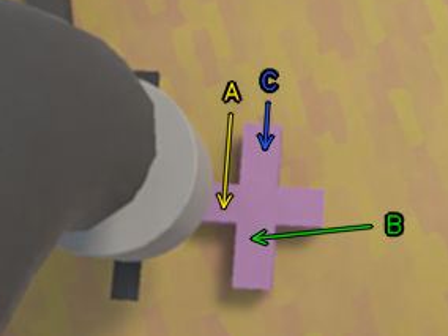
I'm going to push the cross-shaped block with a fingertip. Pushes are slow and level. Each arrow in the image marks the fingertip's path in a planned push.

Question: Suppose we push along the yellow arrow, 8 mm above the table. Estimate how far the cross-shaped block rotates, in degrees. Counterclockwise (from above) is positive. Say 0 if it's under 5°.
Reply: 23

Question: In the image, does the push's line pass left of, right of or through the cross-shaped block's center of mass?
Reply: Left of it
